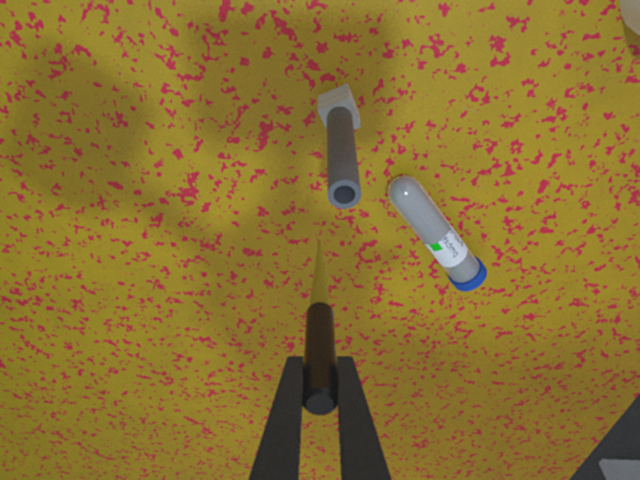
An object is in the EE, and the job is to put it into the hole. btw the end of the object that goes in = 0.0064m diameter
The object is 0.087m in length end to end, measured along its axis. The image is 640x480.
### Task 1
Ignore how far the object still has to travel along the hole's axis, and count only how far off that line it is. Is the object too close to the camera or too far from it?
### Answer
Too far
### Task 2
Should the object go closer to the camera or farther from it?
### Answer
Closer
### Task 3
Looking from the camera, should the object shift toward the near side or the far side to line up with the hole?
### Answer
Near side
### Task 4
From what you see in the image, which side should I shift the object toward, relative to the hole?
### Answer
The right
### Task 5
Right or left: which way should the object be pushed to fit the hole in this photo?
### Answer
It should be pushed to the right.
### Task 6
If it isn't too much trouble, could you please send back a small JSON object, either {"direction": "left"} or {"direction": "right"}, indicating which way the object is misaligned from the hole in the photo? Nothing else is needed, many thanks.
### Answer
{"direction": "left"}
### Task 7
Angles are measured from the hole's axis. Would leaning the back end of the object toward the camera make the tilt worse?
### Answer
Yes
